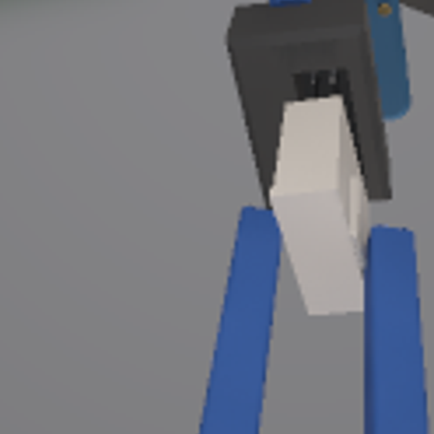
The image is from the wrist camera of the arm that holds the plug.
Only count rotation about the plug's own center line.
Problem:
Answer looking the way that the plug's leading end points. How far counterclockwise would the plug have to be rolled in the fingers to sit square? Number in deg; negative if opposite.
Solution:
-20
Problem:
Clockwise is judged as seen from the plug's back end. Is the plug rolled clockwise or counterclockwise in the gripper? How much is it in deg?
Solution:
counterclockwise, 20 degrees
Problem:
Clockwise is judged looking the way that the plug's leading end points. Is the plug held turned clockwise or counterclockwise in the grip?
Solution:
counterclockwise
